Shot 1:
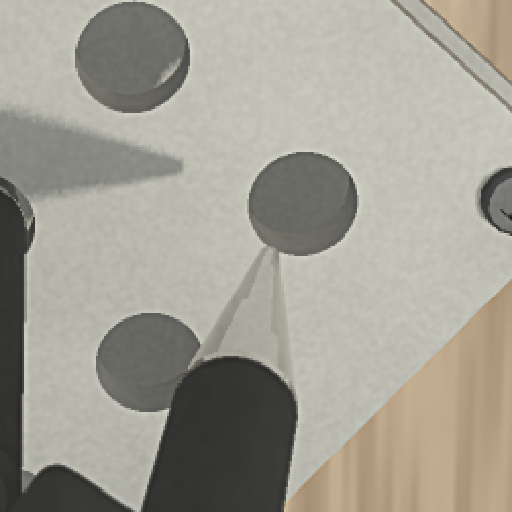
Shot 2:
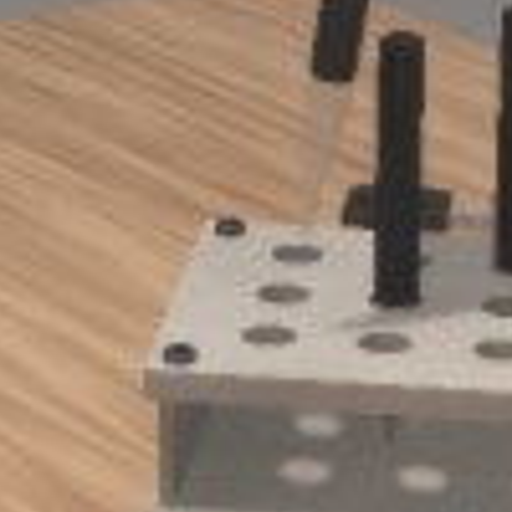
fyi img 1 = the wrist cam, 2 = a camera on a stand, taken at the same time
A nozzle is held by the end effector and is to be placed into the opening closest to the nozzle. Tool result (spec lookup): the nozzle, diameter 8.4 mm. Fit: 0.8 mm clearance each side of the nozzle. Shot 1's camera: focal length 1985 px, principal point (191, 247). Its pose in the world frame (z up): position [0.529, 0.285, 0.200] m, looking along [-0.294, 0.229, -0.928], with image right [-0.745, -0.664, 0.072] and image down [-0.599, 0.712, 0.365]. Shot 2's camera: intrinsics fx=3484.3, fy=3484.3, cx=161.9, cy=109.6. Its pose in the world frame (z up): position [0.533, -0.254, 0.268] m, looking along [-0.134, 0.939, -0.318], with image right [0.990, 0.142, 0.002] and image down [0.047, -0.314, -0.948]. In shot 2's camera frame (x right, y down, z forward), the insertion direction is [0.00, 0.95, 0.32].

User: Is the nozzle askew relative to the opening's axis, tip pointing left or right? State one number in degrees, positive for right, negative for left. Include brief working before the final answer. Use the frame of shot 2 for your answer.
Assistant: Tip at (304, 232)
30 mm back along its center line: (333, 67)
If it were straight, that would be at (306, 69)
The difference has a component of 26.6 px right
At about 5.77 px/mm, that's 26.6 / 5.77 = 4.6 mm
Its rear end leans asin(4.6 / 30) = 9° that way, so its tip points left
So: -9
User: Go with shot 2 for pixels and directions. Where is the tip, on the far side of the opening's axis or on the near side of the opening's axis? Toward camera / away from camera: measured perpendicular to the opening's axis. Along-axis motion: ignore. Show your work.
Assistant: Shot 2: tip at (304, 232), opening at (269, 335)
Shot 1: tip at (269, 255), opening at (302, 204)
Let g be the gap along the axis, d the offset away from shot 2's camera, and s the offset to the right in shot 2
s ≈ 6.0 mm
In shot 2 it looks 18.3 mm out along the axis: 0.93 g + 0.38 d = 18.3
In shot 1 it looks -3.9 mm across the axis (right is positive): -0.82 d - 0.57 s = -3.9
Solving: g = 19.4 mm, d = 0.6 mm
So: Far side
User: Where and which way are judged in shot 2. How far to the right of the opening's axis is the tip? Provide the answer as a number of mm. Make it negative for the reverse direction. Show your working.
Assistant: Tip at (304, 232), opening at (269, 335)
Gap along the axis ≈ 19.5 mm
Pushed straight in, it lands at (302, 335)
Its miss has a component of 33.5 px right
Scale that way ≈ 5.64 px/mm
Offset = 33.5 / 5.64 = 5.9 mm
So: +5.9
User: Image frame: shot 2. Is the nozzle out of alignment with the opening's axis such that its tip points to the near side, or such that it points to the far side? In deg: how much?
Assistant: Near side, 6°
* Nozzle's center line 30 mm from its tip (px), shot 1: (232, 422)
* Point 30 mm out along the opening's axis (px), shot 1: (352, 341)
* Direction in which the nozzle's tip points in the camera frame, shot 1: [0.12, -0.36, 0.92]
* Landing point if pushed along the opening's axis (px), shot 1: (245, 174)
